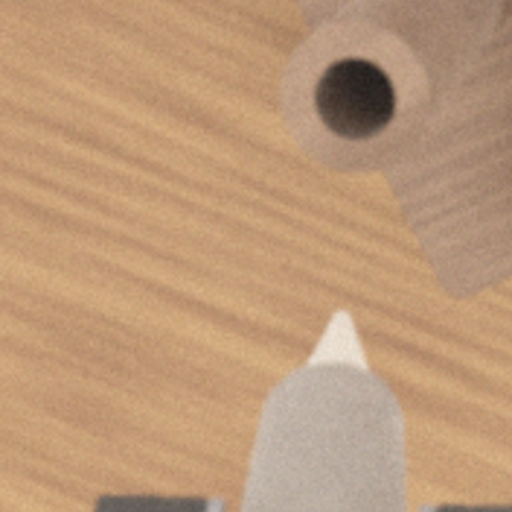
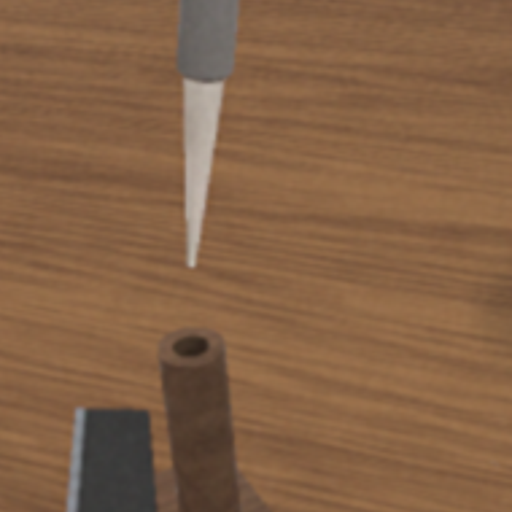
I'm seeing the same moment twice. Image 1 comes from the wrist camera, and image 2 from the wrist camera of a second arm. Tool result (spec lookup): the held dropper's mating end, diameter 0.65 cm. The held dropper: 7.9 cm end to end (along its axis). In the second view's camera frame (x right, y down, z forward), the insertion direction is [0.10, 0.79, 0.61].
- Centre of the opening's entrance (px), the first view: (355, 98)
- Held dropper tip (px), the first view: (342, 319)
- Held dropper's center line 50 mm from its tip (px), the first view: (326, 498)
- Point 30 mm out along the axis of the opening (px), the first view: (289, 172)
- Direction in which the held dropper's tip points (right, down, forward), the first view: [-0.08, -0.27, 0.96]
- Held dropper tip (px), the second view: (191, 265)
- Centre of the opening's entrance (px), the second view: (191, 346)
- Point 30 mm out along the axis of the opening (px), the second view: (175, 209)
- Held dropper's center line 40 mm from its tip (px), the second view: (206, 36)
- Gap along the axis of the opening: 26 mm
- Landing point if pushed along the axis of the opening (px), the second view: (204, 384)
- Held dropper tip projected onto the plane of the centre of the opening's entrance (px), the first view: (391, 239)

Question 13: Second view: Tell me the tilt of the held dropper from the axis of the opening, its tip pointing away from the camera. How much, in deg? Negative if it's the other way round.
-3

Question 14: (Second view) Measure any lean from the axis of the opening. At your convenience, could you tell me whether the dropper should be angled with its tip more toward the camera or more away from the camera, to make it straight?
Away

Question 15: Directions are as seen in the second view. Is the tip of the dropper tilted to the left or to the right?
The tip is tilted to the left.

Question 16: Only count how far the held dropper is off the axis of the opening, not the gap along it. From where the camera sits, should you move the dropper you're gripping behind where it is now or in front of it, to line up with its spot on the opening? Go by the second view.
Behind

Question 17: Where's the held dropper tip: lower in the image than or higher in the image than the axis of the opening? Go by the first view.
Lower

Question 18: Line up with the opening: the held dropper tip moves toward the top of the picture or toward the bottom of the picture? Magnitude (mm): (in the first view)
Up, 12 mm
